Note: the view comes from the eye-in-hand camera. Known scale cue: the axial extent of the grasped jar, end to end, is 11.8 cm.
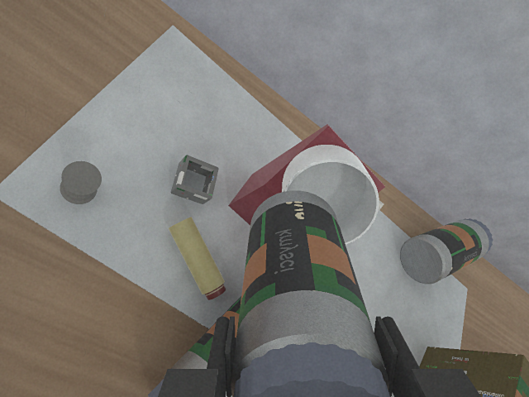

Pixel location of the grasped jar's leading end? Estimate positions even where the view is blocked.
(293, 228)
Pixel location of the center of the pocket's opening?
(329, 206)
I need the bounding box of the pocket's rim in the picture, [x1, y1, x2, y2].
[284, 162, 376, 245]
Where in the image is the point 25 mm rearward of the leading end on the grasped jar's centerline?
(296, 252)
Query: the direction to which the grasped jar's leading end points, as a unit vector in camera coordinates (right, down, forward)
[0.02, -0.44, 0.90]
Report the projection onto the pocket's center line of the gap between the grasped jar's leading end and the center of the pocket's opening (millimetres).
13.3 mm
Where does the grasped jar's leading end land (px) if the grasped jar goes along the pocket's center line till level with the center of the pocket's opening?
(293, 218)
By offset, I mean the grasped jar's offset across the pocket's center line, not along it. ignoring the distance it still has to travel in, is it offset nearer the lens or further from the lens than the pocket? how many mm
further from the lens, 5.5 mm
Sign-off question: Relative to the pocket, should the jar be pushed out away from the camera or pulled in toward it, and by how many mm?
In toward the camera, 5.5 mm
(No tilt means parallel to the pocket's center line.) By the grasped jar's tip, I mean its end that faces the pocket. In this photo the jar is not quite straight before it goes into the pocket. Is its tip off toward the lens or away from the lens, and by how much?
Toward the lens, 3°
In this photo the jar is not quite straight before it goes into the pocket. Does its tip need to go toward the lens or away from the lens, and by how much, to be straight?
Away from the lens, 3°
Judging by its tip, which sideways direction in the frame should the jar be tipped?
Right
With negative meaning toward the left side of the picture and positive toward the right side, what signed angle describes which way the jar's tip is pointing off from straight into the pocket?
-2°
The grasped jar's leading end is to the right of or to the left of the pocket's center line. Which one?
Left
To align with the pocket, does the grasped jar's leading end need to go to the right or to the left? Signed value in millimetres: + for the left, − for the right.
-23.4
